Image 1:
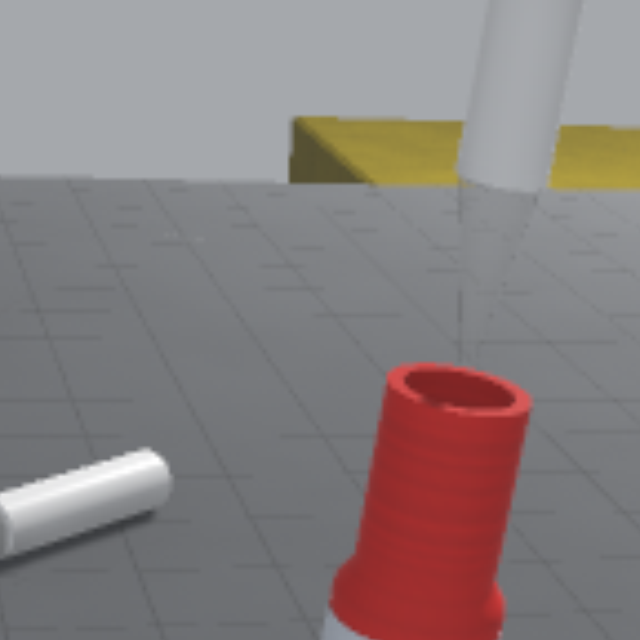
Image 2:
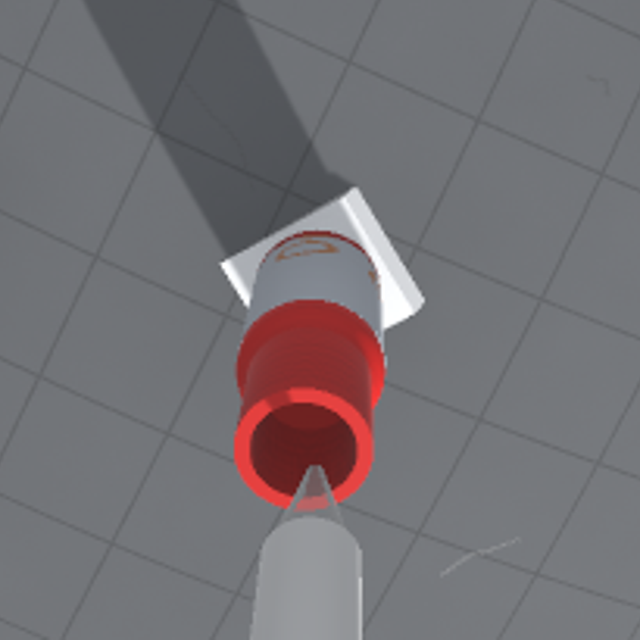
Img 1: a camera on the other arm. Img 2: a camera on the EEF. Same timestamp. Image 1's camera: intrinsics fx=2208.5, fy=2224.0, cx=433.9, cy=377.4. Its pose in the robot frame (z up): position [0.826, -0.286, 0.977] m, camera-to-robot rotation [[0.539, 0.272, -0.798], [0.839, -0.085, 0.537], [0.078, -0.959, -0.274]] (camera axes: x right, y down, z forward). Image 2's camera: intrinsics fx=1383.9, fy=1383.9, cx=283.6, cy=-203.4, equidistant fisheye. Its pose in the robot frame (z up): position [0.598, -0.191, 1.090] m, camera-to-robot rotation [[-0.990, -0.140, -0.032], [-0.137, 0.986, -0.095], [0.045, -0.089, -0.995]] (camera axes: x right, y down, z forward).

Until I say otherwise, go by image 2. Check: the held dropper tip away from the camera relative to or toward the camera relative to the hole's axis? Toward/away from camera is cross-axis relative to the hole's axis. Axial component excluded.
away

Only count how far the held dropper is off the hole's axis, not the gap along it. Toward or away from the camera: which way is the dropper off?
Away from the camera
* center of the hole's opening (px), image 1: [459, 389]
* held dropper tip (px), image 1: [465, 363]
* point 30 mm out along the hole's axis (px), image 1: [499, 187]
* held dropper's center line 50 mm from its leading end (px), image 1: [532, 19]
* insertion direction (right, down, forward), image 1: [-0.18, 0.94, 0.30]
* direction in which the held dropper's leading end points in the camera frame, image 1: [-0.18, 0.94, 0.30]
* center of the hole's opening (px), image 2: [303, 450]
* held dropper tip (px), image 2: [315, 471]
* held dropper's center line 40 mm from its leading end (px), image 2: [308, 607]
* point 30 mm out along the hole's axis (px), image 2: [294, 543]
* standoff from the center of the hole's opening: 0.0031 m
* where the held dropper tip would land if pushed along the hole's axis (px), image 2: [315, 462]
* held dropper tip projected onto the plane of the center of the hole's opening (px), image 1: [461, 383]
